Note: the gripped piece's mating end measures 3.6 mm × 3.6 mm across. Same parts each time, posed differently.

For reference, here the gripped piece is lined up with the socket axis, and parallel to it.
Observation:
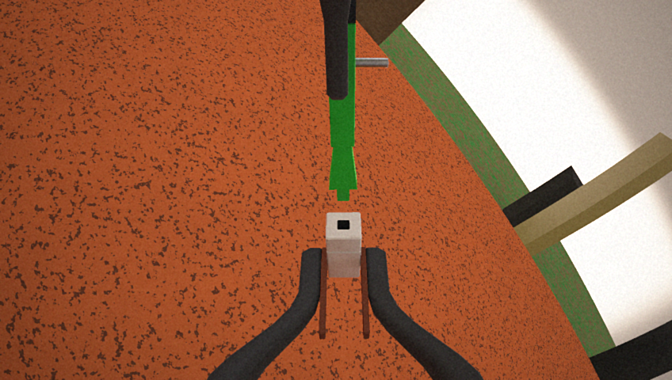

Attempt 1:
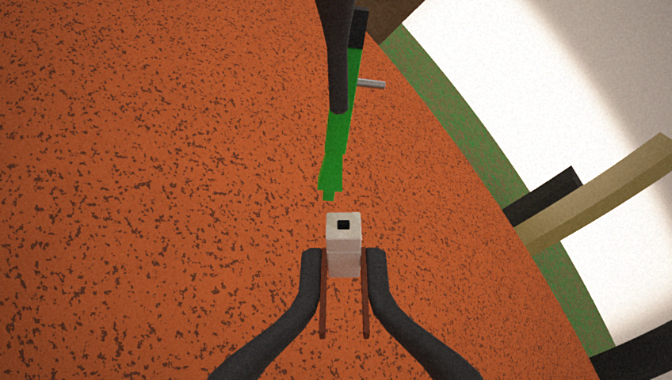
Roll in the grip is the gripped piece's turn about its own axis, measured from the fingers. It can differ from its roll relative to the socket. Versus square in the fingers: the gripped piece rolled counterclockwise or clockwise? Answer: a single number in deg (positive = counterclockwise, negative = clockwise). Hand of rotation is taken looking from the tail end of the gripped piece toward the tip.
0
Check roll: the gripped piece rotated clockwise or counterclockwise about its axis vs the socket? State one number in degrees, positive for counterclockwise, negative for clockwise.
0
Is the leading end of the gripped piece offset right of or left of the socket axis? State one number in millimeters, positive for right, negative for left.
-4.7
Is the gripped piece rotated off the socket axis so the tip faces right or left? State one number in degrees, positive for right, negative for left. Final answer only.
-8
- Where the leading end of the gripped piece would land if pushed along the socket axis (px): x=328, y=205
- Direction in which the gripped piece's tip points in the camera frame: [-0.11, 0.70, 0.71]

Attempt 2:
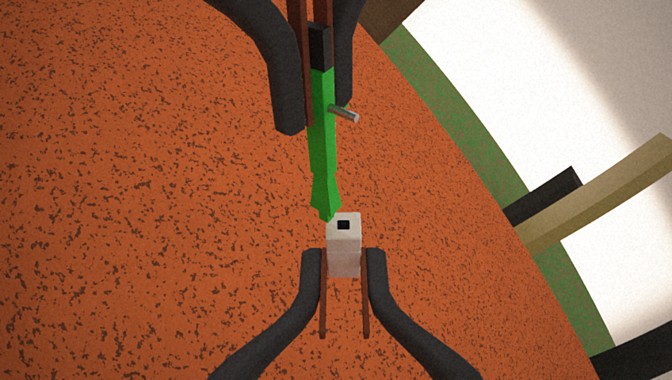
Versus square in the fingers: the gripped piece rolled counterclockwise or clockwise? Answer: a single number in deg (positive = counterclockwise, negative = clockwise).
9
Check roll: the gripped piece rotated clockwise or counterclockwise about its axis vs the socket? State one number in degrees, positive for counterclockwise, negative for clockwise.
-35
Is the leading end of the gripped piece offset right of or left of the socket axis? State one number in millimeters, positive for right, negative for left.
-5.2
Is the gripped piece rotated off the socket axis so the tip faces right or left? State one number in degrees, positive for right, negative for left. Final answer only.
0
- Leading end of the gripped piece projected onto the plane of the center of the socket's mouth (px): x=327, y=224
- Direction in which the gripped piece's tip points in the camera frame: [0.02, 0.67, 0.74]

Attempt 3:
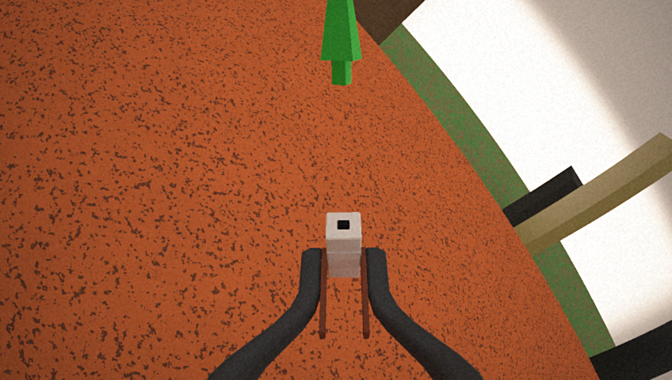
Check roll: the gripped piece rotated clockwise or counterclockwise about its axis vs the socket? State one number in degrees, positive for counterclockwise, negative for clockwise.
-23
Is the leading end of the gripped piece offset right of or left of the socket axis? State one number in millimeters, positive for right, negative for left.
0.0
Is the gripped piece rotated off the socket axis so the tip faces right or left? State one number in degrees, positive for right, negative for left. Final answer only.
0
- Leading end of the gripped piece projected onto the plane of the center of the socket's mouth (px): x=343, y=225
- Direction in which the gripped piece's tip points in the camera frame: [0.02, 0.90, 0.44]

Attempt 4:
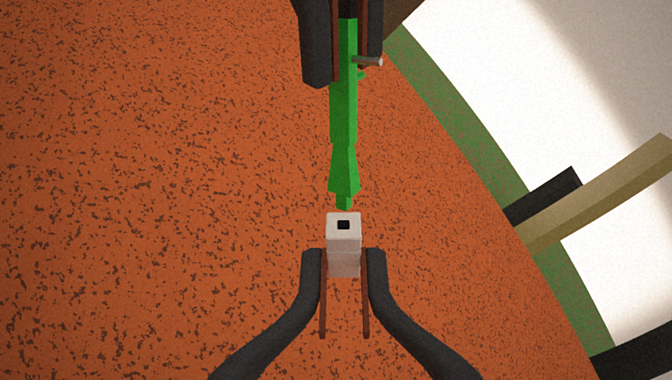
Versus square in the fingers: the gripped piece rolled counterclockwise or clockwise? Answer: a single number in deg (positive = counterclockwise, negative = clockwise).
15
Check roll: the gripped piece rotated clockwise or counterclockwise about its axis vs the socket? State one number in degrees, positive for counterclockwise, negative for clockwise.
-31
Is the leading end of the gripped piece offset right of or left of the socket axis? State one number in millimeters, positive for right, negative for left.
0.2
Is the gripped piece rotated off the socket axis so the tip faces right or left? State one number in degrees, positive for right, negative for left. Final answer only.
0
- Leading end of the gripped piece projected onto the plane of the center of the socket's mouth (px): x=344, y=232
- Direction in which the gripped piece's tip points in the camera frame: [0.02, 0.87, 0.50]

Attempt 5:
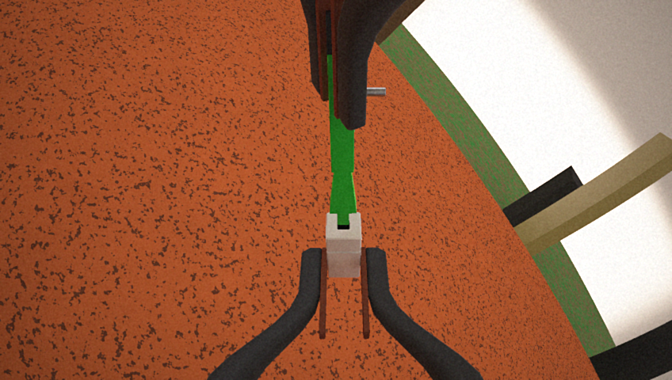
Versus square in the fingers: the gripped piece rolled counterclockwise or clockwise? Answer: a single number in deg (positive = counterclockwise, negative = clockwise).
-25
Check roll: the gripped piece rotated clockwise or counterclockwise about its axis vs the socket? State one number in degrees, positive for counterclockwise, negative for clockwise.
0
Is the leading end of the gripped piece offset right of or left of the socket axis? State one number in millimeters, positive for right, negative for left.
-0.1
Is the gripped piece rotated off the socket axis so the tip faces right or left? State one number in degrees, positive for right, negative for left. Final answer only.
0
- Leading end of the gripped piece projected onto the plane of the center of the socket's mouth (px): x=343, y=230
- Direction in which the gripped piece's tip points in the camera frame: [0.02, 0.76, 0.65]

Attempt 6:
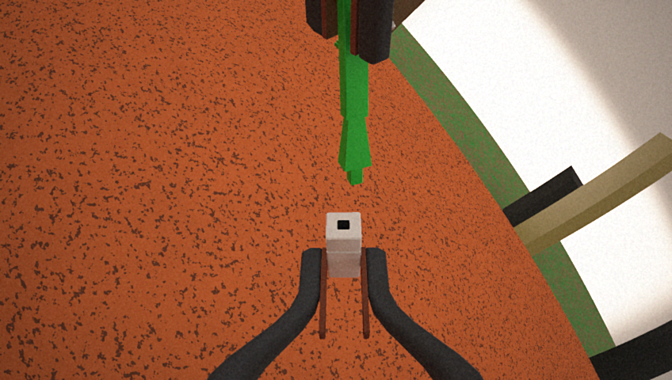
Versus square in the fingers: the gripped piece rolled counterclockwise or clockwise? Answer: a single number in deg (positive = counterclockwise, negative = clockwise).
-22
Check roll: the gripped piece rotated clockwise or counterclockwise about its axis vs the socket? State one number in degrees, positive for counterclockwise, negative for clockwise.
21
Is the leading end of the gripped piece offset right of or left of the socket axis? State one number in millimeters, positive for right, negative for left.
3.3
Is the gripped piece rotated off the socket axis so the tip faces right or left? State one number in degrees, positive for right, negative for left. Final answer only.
1
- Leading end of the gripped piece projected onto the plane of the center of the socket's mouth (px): x=353, y=224
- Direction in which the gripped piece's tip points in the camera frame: [0.03, 0.81, 0.59]
